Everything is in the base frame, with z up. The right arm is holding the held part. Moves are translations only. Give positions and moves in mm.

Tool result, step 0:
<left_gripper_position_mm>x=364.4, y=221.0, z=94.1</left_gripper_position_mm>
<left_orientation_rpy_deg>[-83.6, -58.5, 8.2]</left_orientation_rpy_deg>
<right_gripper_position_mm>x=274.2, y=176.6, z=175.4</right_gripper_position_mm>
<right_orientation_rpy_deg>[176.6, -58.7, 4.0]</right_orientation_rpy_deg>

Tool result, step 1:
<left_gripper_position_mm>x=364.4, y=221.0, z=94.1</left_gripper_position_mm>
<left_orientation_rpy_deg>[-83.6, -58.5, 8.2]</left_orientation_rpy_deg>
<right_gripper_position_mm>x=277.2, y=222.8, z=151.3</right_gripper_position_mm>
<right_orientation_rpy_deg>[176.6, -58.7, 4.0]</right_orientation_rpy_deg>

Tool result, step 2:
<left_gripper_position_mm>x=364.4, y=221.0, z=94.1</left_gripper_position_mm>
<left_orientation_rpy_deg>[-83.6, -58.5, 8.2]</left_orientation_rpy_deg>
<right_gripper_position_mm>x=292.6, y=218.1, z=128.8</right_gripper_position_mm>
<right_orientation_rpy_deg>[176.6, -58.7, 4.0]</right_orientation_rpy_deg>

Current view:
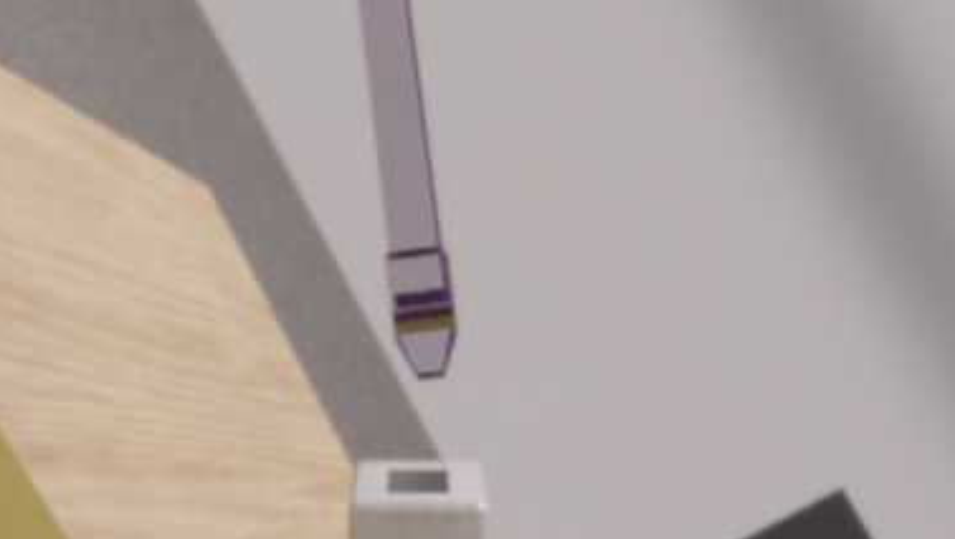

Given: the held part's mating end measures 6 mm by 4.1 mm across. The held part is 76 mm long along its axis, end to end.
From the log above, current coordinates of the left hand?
x=364.4, y=221.0, z=94.1
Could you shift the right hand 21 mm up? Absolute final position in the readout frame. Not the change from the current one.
x=292.6, y=218.1, z=149.8
